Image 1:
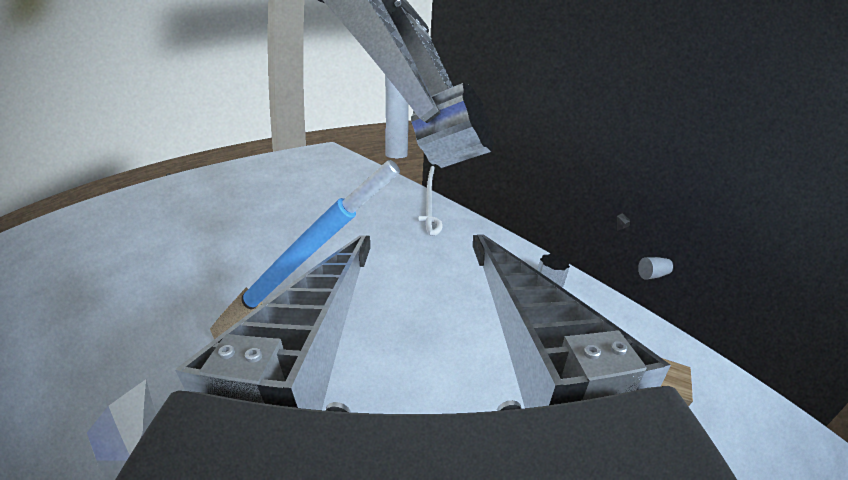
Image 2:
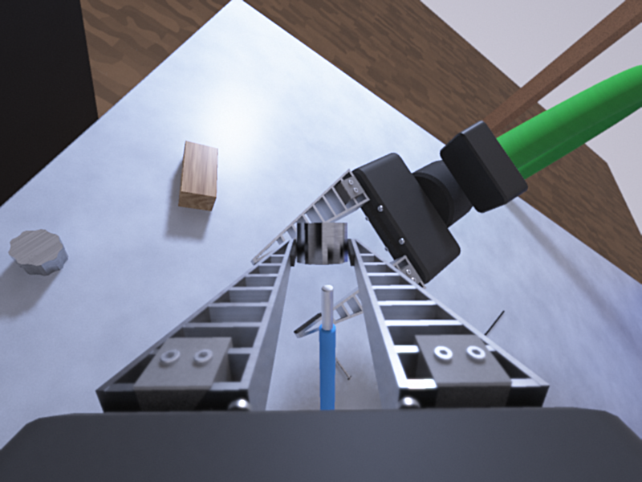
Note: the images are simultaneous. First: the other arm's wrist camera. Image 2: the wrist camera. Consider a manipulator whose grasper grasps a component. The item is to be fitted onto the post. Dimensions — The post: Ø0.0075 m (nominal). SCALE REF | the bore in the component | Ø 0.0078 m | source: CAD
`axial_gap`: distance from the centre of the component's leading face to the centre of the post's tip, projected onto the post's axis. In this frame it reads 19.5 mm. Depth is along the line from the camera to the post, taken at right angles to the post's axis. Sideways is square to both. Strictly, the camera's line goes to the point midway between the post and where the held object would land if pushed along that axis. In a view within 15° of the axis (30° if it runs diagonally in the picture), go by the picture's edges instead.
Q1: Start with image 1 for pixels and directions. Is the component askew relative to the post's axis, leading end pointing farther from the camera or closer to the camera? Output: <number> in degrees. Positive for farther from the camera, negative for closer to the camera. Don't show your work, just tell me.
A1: 12

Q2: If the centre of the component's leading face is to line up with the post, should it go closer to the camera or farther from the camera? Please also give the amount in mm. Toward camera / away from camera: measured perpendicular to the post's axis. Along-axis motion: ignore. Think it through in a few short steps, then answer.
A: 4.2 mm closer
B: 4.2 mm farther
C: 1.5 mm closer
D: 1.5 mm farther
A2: Image 1: leading end at (430, 134), post at (394, 166)
Image 2: leading end at (322, 261), post at (327, 287)
Let g be the gap along the axis, d the offset away from image 1's camera, and s the offset downward in image 1
s ≈ -0.5 mm
In image 1 it looks 19.8 mm out along the axis: 0.94 g + 0.34 d = 19.8
In image 2 it looks -3.1 mm across the axis (right is positive): -0.8 d - 0.6 s = -3.1
Solving: g = 19.5 mm, d = 4.2 mm
Answer: A
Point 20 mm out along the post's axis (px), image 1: (430, 136)
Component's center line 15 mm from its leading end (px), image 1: (462, 122)
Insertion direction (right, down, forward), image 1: [-0.75, 0.53, 0.40]
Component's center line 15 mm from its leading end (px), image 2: (321, 235)
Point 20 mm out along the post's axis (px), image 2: (327, 258)
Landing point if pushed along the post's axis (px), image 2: (322, 290)
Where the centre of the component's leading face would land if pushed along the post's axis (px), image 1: (396, 163)
